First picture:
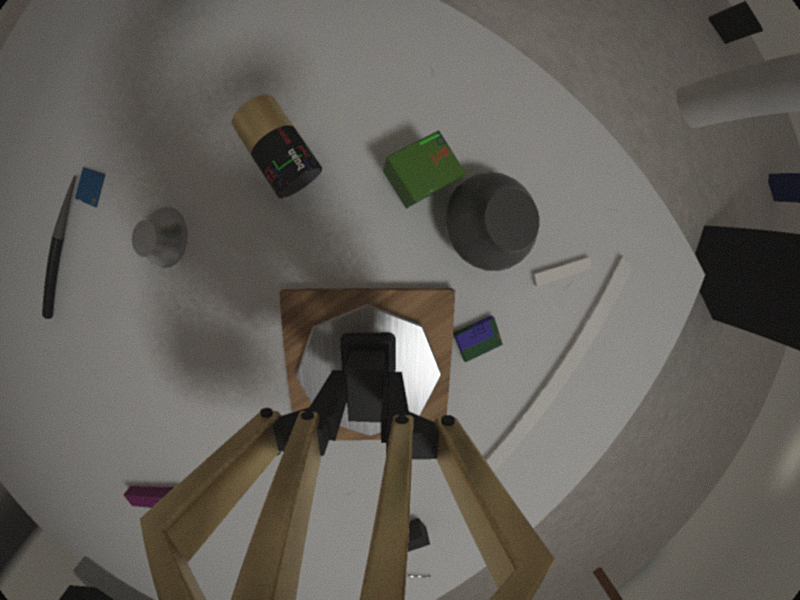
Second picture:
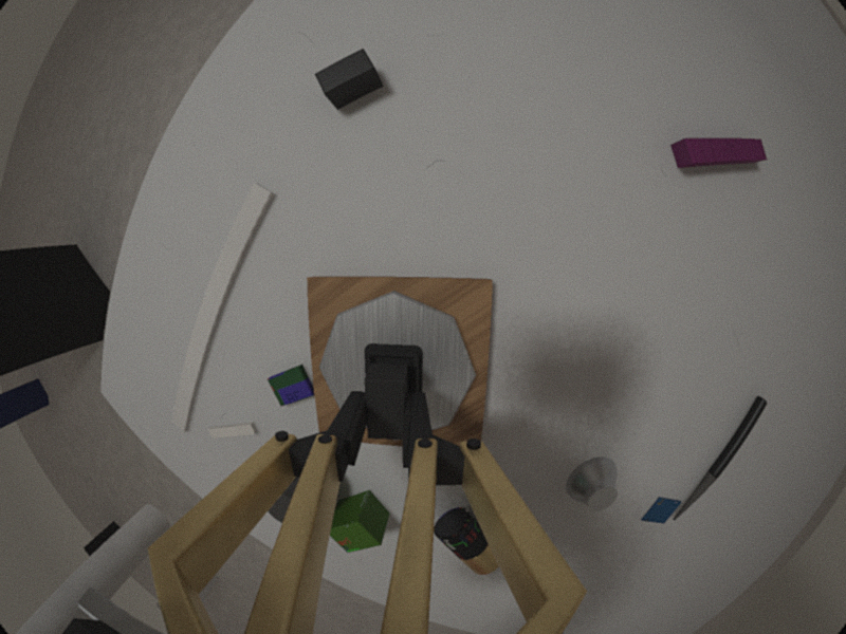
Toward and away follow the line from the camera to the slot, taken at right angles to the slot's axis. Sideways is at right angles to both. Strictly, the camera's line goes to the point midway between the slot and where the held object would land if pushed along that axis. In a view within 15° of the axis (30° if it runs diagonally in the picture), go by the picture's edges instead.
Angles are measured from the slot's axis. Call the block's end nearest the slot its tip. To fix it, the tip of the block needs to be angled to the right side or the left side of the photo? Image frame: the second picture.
It needs to be angled to the right side.

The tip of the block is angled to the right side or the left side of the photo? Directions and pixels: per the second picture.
It is angled to the left side.
